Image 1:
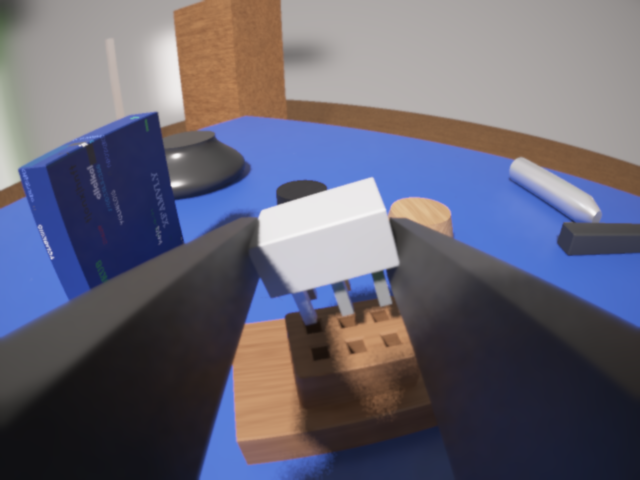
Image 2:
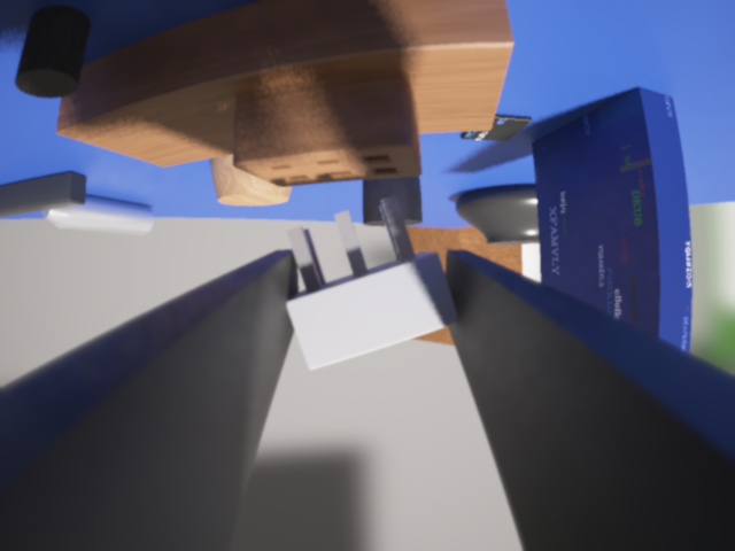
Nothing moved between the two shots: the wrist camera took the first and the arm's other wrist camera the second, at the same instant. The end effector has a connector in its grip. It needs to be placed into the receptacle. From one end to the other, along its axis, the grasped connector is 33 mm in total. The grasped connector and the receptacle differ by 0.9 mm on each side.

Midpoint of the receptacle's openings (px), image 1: (352, 332)
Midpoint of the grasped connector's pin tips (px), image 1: (347, 299)
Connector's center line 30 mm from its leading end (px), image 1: (318, 218)
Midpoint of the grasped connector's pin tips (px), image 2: (342, 215)
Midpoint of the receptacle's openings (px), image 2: (333, 169)
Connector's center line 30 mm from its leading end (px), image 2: (378, 325)
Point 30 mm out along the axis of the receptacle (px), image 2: (337, 289)
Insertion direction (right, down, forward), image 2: [-0.03, -1.00, -0.02]
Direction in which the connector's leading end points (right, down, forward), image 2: [-0.31, -0.95, -0.06]
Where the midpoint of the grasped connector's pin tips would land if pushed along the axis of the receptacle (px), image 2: (341, 173)
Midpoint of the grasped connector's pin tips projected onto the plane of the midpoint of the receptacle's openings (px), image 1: (346, 324)
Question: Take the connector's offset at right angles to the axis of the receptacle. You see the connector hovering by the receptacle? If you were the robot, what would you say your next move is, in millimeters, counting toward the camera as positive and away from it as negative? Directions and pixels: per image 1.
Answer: +4 mm
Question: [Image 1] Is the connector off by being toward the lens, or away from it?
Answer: Away from the lens, 4 mm.
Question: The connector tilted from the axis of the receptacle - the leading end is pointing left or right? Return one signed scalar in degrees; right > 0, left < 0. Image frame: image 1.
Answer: 16
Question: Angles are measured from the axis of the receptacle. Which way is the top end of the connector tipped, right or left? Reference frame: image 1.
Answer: It's tipped left.
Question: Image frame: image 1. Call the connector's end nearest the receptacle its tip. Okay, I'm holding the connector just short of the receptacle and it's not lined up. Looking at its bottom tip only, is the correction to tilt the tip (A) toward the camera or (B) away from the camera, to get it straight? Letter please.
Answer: B
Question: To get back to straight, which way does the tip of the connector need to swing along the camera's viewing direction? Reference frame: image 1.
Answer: Away from the camera
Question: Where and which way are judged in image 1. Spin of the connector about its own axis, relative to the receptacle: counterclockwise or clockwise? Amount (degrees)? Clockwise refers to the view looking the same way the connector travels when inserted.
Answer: Clockwise, 11°
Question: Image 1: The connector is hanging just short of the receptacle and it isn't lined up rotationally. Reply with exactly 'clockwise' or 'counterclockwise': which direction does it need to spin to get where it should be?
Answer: counterclockwise
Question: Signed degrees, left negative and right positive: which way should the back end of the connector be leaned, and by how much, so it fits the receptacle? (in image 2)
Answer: -16°
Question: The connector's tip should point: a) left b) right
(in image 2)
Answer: b
